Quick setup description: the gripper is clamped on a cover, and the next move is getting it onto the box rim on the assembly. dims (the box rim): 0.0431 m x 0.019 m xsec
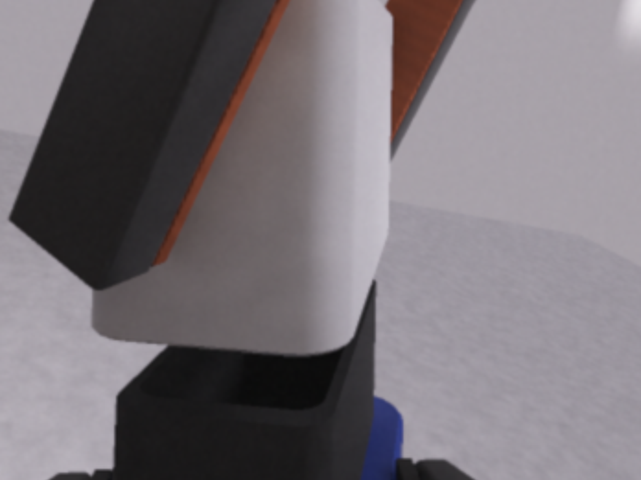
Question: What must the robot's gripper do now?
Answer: It's lined up and straight, so slide it straight on.
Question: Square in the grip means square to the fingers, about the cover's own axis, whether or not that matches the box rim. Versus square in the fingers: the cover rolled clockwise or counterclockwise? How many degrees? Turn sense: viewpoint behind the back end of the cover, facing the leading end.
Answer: Counterclockwise, 13 degrees
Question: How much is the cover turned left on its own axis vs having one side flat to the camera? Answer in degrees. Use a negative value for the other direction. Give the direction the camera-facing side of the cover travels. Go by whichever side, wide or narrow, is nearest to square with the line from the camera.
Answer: 13
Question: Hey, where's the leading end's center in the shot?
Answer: [274, 268]
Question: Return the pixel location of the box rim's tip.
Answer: [276, 325]
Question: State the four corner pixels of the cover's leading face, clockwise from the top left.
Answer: [68, 338], [237, 219], [390, 228], [345, 362]
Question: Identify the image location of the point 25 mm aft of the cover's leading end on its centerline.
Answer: [280, 45]
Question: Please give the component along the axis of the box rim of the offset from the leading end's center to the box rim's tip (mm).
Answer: 6 mm
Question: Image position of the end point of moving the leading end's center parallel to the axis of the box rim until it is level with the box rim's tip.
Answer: [272, 326]
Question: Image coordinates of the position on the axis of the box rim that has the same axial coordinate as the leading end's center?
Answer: [278, 267]
